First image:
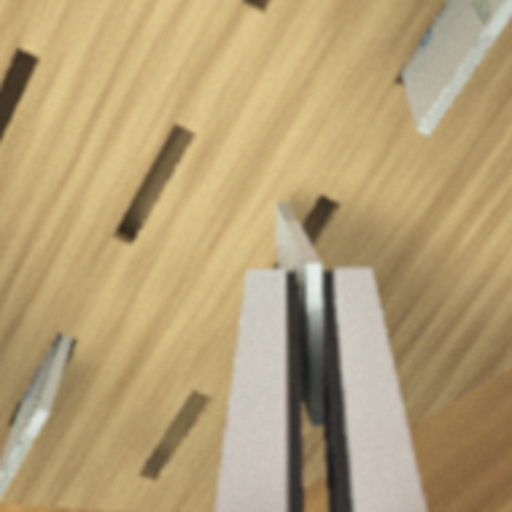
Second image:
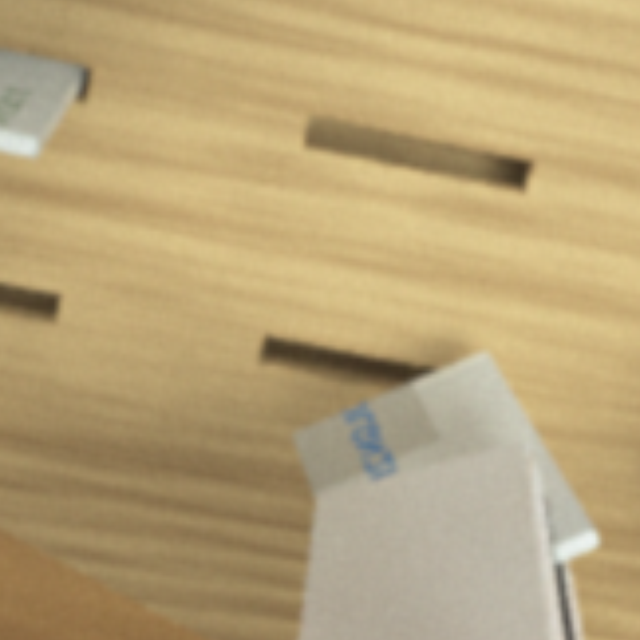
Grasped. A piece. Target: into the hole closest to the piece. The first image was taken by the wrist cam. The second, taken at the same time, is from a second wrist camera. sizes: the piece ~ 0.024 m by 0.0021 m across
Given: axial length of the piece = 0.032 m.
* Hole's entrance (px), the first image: x=295, y=253
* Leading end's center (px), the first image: x=283, y=270
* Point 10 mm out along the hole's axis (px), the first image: x=295, y=285
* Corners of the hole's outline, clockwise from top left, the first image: x=321, y=195, x=340, y=204, x=271, y=309, x=252, y=300
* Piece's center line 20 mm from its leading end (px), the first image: x=302, y=314
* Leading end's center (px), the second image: x=392, y=397
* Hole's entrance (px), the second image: x=366, y=370
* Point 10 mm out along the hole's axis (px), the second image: x=363, y=415
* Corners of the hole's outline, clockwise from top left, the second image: x=264, y=336, x=473, y=377, x=465, y=404, x=259, y=364
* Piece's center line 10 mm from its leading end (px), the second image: x=417, y=450
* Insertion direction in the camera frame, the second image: [0.01, -0.44, 0.90]
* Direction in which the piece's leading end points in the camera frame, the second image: [-0.28, -0.48, 0.83]
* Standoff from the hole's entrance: 11 mm
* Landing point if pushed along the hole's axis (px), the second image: x=393, y=348
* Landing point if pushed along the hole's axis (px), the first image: x=283, y=235
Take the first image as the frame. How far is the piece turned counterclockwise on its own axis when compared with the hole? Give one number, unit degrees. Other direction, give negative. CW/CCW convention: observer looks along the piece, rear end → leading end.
30
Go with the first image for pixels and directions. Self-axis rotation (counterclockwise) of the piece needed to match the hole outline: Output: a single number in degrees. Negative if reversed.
-30
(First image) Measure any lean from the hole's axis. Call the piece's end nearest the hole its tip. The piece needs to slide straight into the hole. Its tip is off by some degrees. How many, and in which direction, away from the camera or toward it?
15 degrees, away from the camera.
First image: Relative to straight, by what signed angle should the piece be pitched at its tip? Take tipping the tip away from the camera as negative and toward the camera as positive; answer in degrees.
+15°
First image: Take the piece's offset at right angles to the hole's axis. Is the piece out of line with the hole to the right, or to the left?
left
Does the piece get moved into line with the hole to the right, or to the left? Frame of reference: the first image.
right
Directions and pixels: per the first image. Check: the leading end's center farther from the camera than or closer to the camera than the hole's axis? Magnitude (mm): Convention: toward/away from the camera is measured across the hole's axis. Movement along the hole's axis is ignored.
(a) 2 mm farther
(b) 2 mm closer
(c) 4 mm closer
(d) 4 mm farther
c
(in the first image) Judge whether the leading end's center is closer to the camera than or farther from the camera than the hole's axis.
Closer
